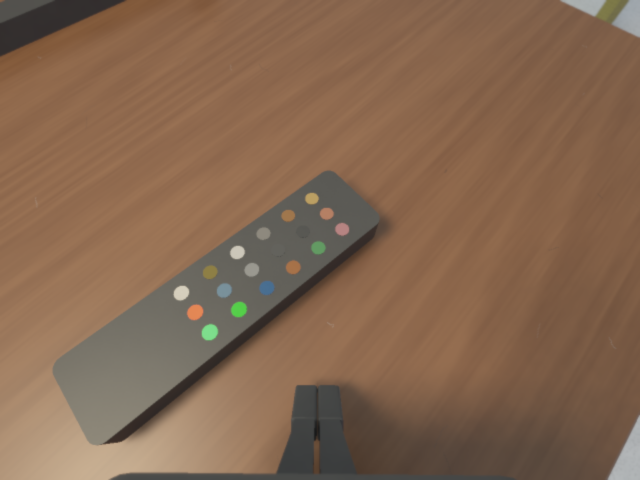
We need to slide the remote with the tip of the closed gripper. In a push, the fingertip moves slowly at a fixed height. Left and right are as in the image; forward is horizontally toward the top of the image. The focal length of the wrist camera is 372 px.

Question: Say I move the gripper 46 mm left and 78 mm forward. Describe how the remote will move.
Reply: It slides, and turns counterclockwise by about 35° (seen from above).
